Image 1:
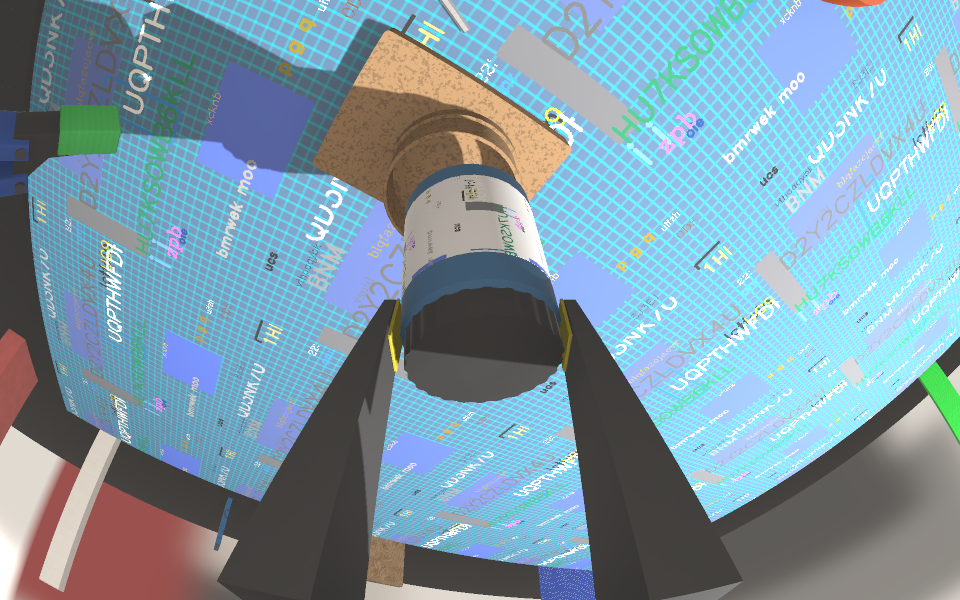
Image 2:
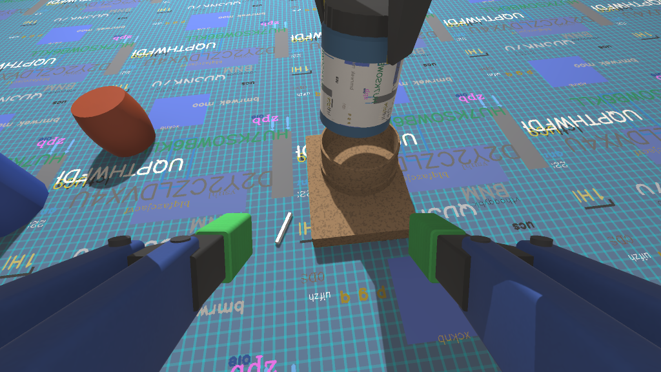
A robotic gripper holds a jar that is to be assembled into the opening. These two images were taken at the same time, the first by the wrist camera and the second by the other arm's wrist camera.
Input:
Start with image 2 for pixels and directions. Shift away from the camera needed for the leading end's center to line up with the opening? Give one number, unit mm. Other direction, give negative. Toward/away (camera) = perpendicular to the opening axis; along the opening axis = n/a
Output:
-6.1
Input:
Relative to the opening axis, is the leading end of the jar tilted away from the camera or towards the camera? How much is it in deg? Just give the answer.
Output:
9 degrees towards
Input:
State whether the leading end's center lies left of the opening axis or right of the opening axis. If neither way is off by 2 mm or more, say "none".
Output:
left
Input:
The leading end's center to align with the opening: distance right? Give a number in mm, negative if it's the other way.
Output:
5.8
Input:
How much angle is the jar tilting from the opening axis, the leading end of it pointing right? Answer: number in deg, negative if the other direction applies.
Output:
-4
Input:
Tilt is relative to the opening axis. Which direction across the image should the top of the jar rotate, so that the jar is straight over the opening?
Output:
Left
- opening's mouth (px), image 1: x=451, y=197
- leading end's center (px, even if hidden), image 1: x=467, y=214
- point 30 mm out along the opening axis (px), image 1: x=450, y=225
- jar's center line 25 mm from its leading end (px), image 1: x=471, y=247
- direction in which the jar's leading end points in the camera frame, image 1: [-0.09, -0.75, 0.65]
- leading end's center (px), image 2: x=354, y=119
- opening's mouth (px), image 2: x=359, y=139
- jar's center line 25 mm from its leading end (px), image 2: x=357, y=92
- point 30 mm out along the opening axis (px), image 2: x=361, y=113
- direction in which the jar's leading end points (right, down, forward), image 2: [-0.04, 0.71, 0.71]
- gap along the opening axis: 18.9 mm
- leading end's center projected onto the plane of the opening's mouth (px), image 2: x=353, y=134
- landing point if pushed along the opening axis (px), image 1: x=467, y=197
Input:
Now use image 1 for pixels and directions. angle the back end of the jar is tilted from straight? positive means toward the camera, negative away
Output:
-9°
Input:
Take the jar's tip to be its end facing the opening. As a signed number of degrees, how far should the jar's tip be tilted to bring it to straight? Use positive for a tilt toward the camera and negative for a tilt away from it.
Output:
-9°
